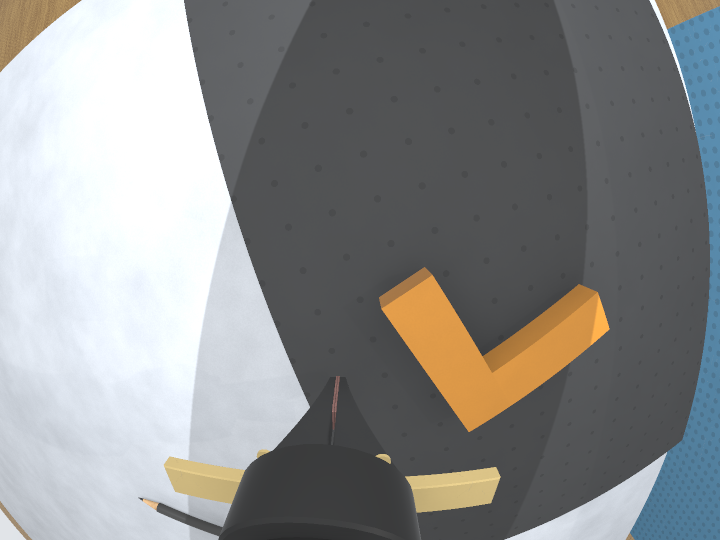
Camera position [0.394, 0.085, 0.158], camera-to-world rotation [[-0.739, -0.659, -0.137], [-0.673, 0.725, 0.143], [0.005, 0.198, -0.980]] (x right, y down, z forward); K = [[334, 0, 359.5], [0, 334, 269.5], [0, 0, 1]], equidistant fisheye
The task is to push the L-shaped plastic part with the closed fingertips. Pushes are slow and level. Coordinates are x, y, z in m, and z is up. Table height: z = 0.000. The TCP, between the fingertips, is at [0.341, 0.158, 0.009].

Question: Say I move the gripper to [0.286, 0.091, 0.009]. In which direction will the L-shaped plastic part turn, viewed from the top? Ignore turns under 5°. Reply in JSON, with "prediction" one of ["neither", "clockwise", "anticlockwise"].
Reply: {"prediction": "neither"}

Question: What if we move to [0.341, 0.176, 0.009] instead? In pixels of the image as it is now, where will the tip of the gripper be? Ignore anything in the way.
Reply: [316, 404]

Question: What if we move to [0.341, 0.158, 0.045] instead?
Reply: [333, 426]
